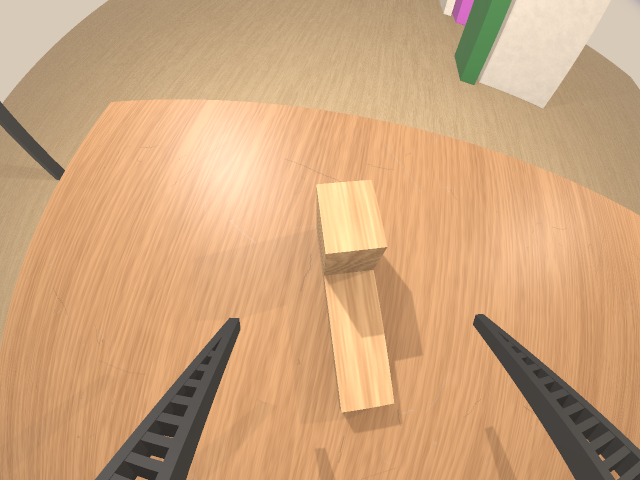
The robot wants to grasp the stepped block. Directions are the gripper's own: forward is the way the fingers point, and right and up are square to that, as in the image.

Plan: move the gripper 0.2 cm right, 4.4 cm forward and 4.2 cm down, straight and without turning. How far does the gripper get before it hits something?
All the way

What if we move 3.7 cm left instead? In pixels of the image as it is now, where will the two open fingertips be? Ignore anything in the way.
(160, 316) and (394, 325)

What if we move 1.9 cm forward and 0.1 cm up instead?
(249, 298) and (457, 297)
